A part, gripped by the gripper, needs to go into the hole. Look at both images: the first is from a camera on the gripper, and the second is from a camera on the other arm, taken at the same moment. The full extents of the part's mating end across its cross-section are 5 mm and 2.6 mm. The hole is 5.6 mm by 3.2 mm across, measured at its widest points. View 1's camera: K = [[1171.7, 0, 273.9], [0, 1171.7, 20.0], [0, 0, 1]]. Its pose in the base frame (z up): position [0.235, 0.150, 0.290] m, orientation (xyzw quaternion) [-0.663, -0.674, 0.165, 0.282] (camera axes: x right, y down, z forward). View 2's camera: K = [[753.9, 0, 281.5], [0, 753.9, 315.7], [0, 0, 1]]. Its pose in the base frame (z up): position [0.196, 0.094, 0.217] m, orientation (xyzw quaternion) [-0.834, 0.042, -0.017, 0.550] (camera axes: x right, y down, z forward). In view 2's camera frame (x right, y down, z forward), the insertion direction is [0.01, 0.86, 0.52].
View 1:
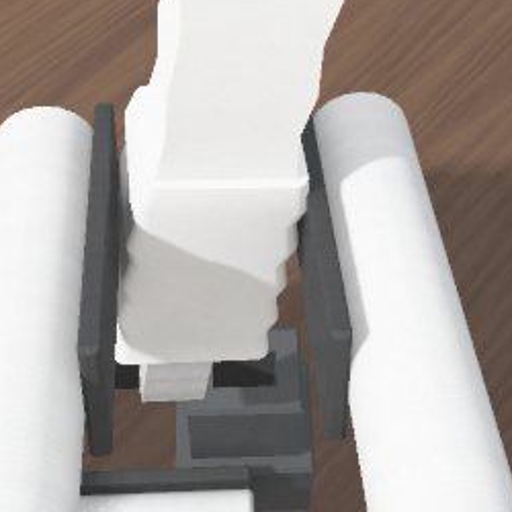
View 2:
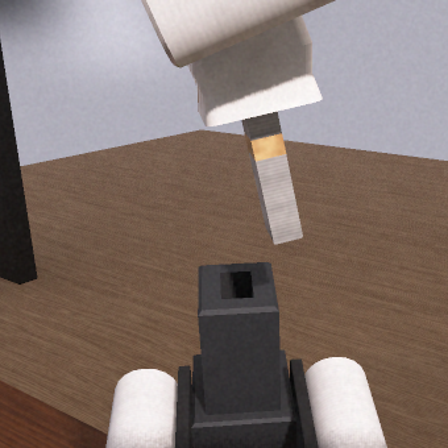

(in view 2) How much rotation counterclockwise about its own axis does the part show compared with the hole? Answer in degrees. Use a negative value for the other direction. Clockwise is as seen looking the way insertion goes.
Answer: +5

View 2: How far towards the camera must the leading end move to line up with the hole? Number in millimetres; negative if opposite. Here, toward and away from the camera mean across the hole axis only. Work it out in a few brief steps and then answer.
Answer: View 2: leading end at (284, 234), hole at (236, 284)
View 1: leading end at (171, 386), hole at (245, 369)
Let g be the gap along the axis, d the offset away from view 2's camera, and s the offset to the right in view 2
s ≈ 4.7 mm
In view 2 it looks 4.3 mm out along the axis: 0.88 g + 0.48 d - 0.02 s = 4.3
In view 1 it looks -5.9 mm across the axis (right is positive): 1.0 d - 0.01 s = -5.9
Solving: g = 8.2 mm, d = -5.9 mm
Final answer: -5.9

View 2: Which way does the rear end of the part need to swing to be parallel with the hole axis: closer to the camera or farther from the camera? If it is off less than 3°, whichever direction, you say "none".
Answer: Closer
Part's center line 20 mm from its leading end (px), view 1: (200, 234)
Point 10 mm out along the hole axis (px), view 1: (245, 324)
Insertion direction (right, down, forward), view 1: [-0.03, 0.61, 0.80]
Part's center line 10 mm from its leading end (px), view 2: (260, 122)
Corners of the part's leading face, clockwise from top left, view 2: (266, 230), (293, 223), (303, 238), (274, 245)
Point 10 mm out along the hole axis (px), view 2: (231, 191)
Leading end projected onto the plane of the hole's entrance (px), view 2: (285, 312)
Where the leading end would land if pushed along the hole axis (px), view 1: (175, 420)

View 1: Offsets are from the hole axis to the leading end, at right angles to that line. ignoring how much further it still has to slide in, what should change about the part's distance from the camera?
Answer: make it farther

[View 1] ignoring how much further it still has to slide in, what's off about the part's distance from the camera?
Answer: it's too close

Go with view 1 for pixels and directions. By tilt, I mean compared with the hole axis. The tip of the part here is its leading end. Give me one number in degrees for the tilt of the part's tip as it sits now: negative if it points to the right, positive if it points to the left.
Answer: +9°

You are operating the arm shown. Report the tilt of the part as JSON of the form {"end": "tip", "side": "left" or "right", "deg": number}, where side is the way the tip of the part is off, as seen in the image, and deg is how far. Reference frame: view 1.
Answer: {"end": "tip", "side": "left", "deg": 9}

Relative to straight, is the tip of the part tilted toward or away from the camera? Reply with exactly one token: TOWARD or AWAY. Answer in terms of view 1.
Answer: TOWARD

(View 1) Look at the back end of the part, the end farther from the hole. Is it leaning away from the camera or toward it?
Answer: Away
